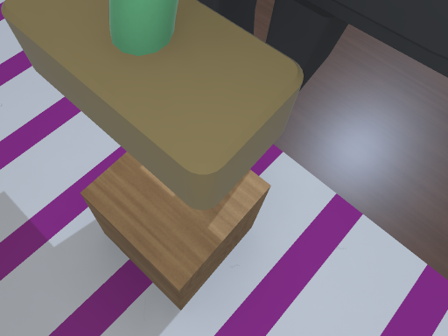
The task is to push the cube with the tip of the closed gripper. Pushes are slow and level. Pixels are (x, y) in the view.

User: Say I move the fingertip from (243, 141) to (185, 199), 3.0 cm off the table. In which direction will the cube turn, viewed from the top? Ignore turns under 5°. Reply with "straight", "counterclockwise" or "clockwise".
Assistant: straight
